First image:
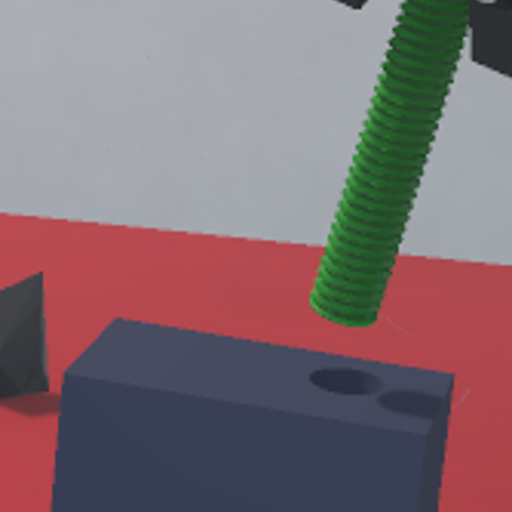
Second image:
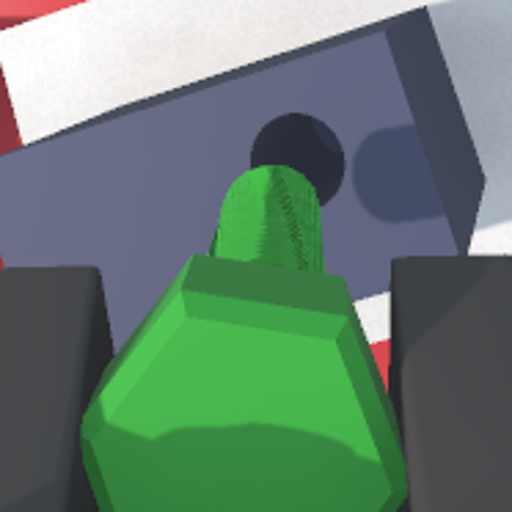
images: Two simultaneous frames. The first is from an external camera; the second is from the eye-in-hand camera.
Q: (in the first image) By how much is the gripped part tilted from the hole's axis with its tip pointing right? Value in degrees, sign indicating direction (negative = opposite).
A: -10
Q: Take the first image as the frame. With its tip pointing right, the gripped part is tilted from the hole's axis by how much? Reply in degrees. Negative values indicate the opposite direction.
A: -10
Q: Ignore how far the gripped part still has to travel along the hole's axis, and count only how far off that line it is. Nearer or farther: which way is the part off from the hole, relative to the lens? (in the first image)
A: Nearer
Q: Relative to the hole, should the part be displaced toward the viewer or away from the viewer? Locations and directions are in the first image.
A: Away from the viewer
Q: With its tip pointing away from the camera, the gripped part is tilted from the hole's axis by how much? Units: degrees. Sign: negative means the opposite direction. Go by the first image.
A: 5
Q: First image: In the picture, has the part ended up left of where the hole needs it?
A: Yes
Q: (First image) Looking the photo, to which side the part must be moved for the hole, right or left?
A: Right
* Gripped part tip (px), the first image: (342, 311)
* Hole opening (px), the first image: (346, 381)
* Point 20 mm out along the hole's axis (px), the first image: (360, 265)
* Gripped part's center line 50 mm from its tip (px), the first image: (431, 29)
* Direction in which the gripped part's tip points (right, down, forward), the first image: [-0.29, 0.92, 0.27]
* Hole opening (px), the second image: (297, 162)
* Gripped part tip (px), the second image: (271, 214)
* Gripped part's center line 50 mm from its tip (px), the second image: (255, 351)
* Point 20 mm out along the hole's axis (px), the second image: (262, 195)
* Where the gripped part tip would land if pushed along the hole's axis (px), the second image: (293, 192)
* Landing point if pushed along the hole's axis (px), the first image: (333, 386)
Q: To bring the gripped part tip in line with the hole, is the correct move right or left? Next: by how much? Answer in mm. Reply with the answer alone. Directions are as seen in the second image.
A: Right, 0.5 mm
